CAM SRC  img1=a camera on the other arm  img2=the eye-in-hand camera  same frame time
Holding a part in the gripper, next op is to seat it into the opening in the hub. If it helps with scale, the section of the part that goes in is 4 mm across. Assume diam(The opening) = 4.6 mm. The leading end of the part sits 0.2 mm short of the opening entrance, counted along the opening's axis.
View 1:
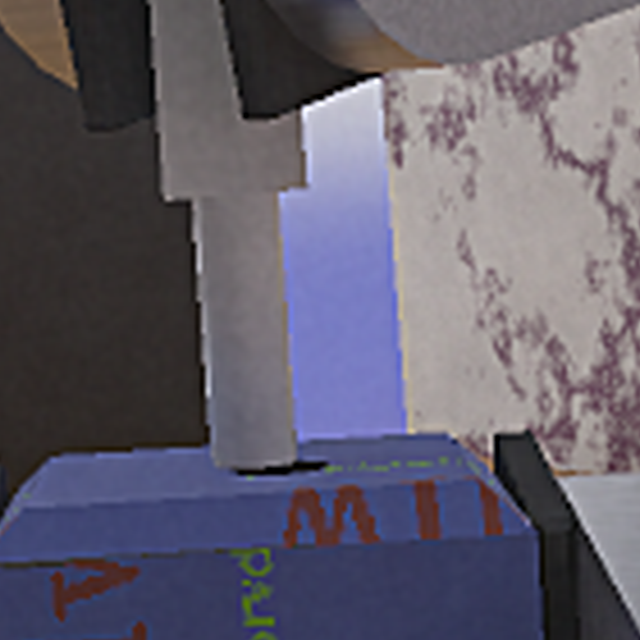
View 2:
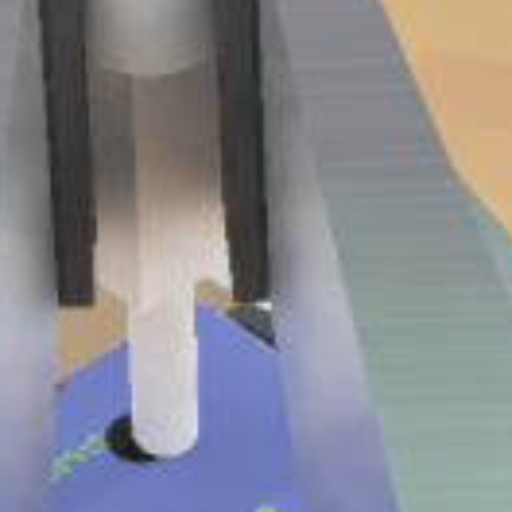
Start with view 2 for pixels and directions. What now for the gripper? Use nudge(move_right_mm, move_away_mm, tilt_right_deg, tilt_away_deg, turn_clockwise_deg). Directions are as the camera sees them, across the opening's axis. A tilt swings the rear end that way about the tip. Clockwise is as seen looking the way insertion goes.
nudge(-1.5, 0.1, -1, 0, 0)
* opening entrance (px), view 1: [279, 467]
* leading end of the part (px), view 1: [255, 462]
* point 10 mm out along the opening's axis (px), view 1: [266, 252]
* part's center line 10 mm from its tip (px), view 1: [239, 249]
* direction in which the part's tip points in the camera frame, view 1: [0.08, 0.99, 0.11]
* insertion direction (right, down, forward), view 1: [0.07, 0.99, 0.12]
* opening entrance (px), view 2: [141, 436]
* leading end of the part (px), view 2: [165, 434]
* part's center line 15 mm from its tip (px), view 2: [157, 239]
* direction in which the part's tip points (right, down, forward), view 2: [0.06, 0.90, 0.43]
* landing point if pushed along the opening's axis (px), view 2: [165, 436]
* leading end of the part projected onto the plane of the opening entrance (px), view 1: [255, 466]
